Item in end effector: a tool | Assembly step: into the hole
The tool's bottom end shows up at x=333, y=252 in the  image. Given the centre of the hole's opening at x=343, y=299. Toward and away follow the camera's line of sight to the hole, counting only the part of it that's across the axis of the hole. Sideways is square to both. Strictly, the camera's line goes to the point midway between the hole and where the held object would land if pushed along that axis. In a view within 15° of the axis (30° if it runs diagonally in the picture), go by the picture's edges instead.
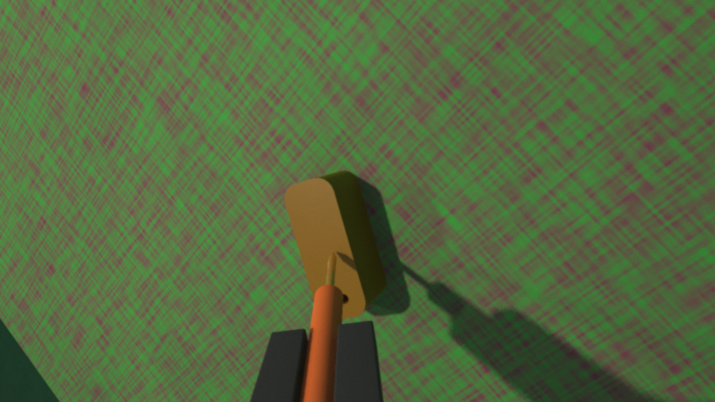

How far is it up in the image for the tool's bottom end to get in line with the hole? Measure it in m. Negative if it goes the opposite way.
-0.0166

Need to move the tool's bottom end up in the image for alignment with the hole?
no

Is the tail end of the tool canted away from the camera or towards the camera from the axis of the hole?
towards

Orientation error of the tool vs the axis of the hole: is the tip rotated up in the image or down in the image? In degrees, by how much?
up, 25 degrees

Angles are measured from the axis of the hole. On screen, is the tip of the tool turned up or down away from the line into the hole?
up

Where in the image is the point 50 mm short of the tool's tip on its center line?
x=324, y=343

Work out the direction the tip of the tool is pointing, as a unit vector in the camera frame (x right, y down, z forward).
[0.00, -0.41, 0.91]

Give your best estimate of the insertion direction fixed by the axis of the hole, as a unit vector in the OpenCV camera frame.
[0.38, -0.17, 0.91]

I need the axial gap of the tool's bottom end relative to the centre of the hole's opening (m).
0.0016 m

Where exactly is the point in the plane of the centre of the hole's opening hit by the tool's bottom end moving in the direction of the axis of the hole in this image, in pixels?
x=335, y=250

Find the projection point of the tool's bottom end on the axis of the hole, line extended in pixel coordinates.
x=341, y=301

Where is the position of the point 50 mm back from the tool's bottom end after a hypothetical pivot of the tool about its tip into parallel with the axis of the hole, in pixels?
x=255, y=301
